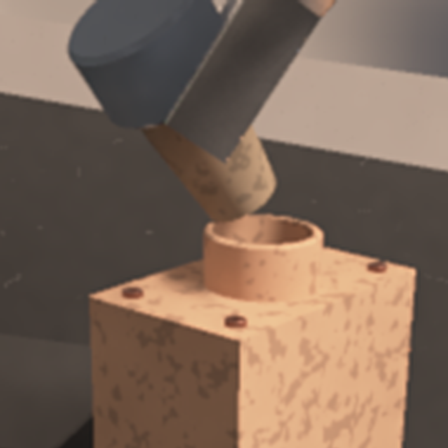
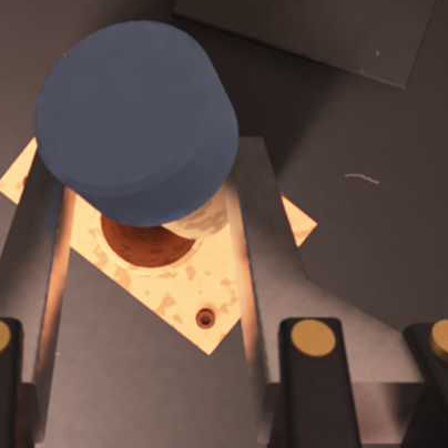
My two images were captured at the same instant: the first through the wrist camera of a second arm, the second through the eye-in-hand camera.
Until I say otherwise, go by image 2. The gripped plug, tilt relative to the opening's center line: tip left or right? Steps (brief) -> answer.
Tip at x=198, y=200
30 mm back along its center line: x=146, y=134
If it were straight, that would be at x=213, y=240
The difference has a component of 65.3 px left
At about 7.01 px/mm, that's 65.3 / 7.01 = 9.3 mm
Its rear end leans asin(9.3 / 30) = 18° that way, so its tip points right
So: right
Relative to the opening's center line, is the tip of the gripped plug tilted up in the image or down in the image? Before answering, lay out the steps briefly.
Tip at x=198, y=200
30 mm back along its center line: x=146, y=134
If it were straight, that would be at x=213, y=240
The difference has a component of 99.3 px up in the image
At about 6.95 px/mm, that's 99.3 / 6.95 = 14.3 mm
Its rear end leans asin(14.3 / 30) = 28° that way, so its tip points down in the image
So: down
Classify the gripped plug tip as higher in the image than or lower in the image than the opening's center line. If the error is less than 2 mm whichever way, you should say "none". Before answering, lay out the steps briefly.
Tip at x=198, y=200, opening at x=151, y=218
Gap along the axis ≈ 4.2 mm
Pushed straight in, it lands at x=196, y=196
Its miss has a component of 21.5 px up in the image
Scale that way ≈ 5.24 px/mm
Offset = 21.5 / 5.24 = 4.1 mm
So: higher
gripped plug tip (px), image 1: x=241, y=195
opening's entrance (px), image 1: x=263, y=230
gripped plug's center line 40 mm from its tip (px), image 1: x=133, y=16
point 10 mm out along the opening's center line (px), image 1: x=264, y=176
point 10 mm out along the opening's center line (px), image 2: x=151, y=230
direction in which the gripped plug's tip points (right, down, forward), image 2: [0.31, 0.43, 0.85]
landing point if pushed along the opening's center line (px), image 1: x=240, y=217
